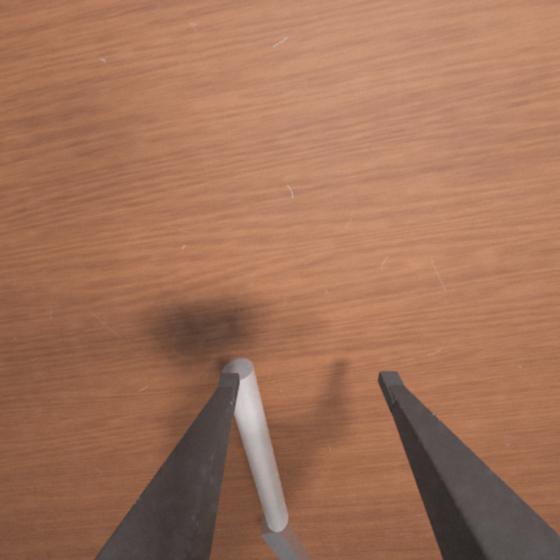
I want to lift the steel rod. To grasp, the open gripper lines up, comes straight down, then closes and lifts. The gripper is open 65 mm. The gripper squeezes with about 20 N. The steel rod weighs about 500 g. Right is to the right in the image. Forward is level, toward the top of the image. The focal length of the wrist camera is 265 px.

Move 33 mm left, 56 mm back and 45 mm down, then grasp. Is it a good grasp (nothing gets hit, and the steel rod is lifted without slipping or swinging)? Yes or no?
No

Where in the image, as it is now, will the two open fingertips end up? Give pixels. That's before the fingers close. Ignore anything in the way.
(207, 388) and (298, 387)

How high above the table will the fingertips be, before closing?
5 mm
